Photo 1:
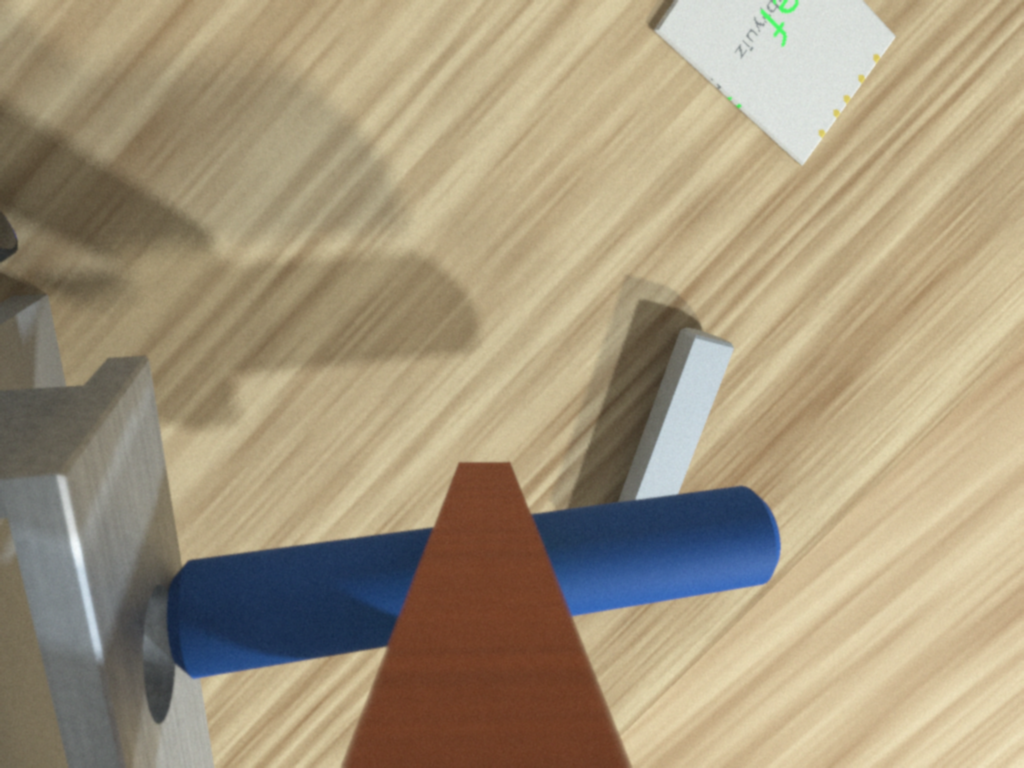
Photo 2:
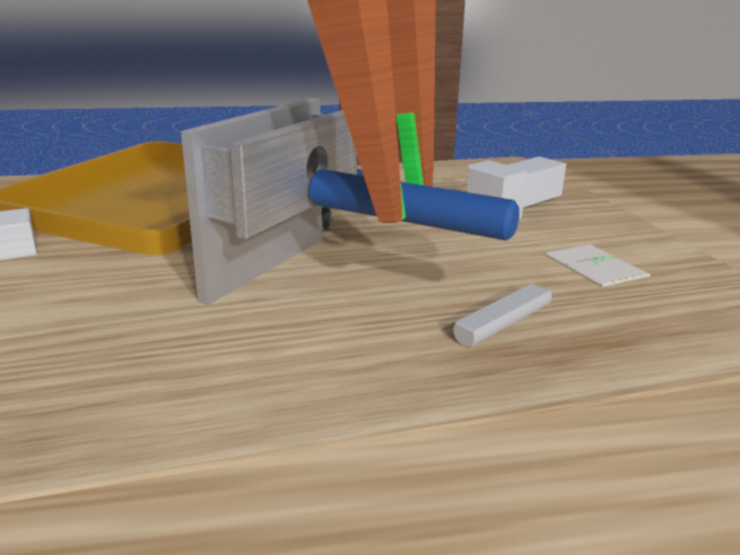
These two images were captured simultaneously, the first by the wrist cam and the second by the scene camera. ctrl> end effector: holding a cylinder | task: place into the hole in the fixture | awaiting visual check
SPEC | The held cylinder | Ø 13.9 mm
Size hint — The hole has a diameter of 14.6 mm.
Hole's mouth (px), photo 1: (160, 652)
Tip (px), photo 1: (178, 620)
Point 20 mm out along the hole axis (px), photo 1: (346, 626)
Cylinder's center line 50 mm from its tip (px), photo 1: (575, 560)
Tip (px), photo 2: (316, 186)
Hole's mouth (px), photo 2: (317, 165)
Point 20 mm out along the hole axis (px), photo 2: (363, 173)
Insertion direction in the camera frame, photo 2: [-0.87, -0.22, 0.44]
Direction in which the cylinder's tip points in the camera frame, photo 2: [-0.88, -0.20, 0.42]
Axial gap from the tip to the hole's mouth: 0 mm
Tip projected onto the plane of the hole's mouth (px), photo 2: (315, 186)
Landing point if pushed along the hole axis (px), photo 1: (175, 620)
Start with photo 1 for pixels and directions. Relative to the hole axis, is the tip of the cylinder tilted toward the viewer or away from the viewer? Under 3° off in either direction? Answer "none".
none
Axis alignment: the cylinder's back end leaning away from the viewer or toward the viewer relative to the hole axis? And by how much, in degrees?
Toward, 1°
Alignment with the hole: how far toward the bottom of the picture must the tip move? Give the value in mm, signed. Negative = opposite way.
3
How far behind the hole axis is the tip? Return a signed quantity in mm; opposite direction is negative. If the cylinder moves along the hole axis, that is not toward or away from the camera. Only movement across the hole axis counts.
7
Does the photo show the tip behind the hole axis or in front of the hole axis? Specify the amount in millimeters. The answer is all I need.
Behind, 7 mm
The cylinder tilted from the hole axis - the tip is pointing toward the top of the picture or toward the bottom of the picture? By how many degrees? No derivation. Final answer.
Down, 1°
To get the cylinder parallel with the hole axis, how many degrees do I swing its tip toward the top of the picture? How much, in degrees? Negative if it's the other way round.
1
